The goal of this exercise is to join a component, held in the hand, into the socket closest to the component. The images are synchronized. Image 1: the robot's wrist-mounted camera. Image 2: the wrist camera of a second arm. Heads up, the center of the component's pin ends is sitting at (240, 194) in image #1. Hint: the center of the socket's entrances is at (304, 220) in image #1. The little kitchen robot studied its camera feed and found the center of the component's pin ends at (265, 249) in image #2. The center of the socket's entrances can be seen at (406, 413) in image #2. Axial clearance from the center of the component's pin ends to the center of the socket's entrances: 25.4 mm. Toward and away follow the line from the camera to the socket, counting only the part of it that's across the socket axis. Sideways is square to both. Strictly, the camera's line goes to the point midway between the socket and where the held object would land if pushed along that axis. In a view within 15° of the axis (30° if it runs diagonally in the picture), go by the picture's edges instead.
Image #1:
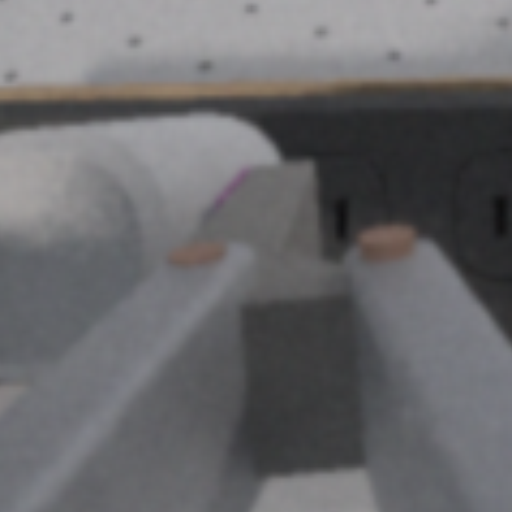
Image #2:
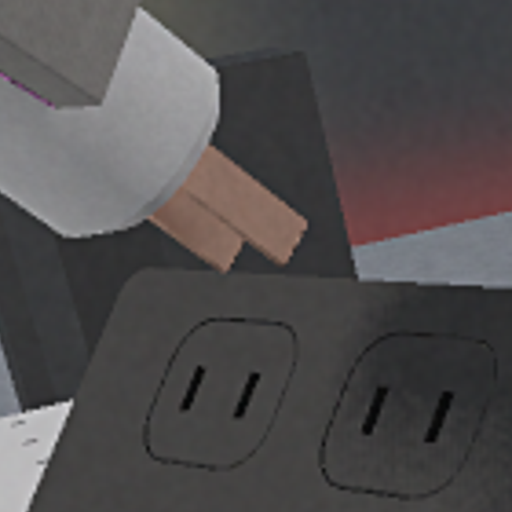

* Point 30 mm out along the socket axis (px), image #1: (269, 270)
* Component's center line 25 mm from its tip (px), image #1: (176, 213)
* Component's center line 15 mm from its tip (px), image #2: (168, 174)
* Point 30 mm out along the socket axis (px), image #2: (230, 309)
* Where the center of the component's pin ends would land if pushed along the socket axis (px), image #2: (408, 340)
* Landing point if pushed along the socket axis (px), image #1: (274, 160)
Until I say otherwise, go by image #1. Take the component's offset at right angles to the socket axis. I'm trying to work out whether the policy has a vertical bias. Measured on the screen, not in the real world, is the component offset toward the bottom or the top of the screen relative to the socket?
Top
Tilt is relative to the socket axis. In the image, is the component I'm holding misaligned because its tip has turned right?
Yes
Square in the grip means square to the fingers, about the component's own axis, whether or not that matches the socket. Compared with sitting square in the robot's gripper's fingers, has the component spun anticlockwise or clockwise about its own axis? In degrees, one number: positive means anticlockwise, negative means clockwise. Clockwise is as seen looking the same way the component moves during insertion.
-1
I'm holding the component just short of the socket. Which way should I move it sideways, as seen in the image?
Right.
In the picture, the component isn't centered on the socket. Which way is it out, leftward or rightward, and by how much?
Leftward, 5.2 mm
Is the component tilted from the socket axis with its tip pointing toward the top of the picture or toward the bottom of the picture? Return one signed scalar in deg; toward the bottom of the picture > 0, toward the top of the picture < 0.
7
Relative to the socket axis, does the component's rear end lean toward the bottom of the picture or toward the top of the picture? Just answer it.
Up
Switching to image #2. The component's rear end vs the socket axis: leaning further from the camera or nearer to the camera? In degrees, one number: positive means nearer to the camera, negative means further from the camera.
-8
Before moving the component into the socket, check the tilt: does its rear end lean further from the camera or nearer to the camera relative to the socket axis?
Further
